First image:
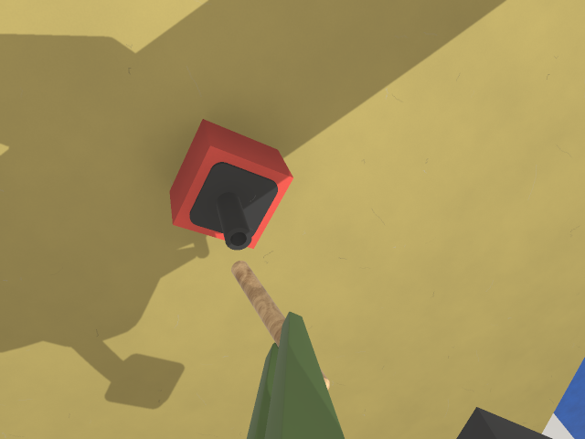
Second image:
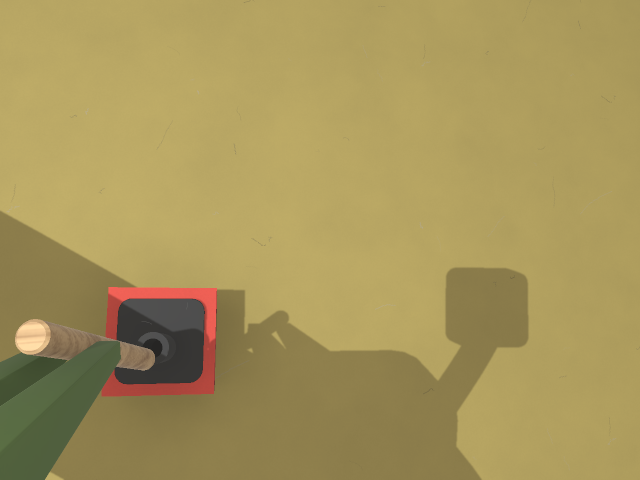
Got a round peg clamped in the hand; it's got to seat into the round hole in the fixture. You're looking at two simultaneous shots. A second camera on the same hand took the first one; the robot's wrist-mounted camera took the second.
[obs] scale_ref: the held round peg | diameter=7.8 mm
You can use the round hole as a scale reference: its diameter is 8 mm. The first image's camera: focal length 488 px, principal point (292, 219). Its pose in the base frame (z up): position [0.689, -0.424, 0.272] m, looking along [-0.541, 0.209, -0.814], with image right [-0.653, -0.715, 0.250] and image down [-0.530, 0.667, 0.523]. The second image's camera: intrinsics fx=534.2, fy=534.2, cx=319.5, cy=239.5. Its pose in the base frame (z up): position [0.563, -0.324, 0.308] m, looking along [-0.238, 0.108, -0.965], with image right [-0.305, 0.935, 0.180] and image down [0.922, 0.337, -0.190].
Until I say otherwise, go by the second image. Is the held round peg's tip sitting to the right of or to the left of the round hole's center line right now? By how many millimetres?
Right, 0.5 mm
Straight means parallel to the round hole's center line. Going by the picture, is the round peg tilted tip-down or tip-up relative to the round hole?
tip-down
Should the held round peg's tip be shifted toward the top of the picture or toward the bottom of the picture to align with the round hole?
Up
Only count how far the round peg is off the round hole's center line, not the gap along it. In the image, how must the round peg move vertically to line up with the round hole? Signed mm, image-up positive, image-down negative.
+3.8 mm
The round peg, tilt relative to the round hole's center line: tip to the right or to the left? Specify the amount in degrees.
Right, 10°
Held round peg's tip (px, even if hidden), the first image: (239, 267)
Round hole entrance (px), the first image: (238, 239)
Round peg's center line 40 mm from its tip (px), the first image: (272, 318)
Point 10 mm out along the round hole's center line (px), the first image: (242, 251)
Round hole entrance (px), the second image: (152, 348)
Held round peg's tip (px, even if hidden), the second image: (144, 359)
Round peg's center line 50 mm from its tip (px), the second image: (87, 347)
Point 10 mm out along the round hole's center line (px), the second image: (149, 348)
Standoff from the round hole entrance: 23.9 mm
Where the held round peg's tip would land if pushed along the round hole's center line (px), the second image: (152, 357)
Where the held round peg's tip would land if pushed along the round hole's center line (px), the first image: (231, 237)
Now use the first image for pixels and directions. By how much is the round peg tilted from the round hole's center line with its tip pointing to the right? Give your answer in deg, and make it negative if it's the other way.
-10
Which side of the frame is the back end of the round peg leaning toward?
Right
